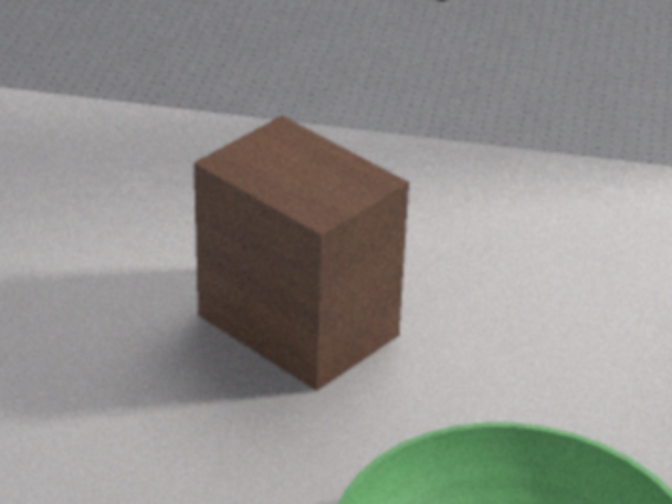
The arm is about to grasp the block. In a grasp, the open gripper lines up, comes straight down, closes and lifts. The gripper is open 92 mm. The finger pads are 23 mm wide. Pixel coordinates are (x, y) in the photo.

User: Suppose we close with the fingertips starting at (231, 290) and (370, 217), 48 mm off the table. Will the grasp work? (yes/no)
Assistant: yes
